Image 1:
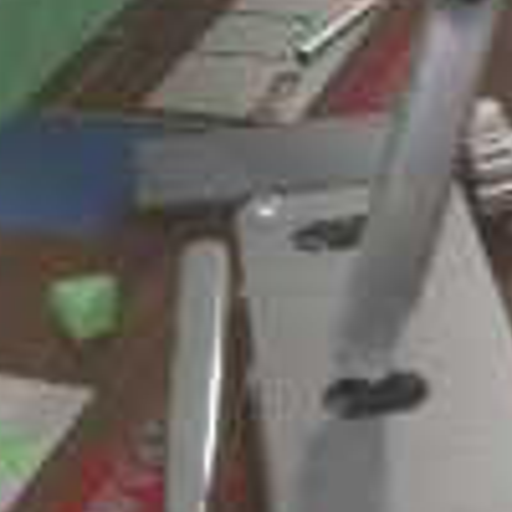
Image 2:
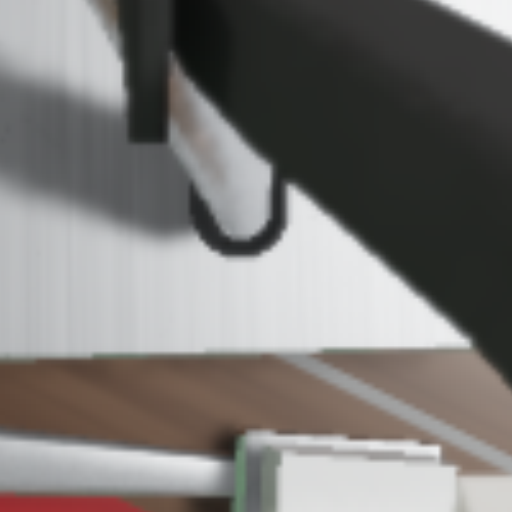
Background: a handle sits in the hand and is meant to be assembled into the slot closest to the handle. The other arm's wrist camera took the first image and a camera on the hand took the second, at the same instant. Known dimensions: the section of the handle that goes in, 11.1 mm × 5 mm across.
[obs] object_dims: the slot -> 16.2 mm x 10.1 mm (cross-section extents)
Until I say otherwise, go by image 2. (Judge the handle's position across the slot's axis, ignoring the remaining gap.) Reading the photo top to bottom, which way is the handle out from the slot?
Toward the bottom
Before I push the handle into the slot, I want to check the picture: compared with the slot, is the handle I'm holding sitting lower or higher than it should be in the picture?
lower
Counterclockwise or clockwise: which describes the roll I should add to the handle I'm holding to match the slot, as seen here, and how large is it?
Counterclockwise, 5°.
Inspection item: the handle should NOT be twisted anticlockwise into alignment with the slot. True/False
False
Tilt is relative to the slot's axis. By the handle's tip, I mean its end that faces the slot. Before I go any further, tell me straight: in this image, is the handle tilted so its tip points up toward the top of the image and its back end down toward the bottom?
No
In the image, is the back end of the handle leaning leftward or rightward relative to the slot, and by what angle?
Leftward, 23°
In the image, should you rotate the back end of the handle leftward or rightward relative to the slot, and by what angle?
Rightward, 23°
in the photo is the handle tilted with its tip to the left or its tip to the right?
right
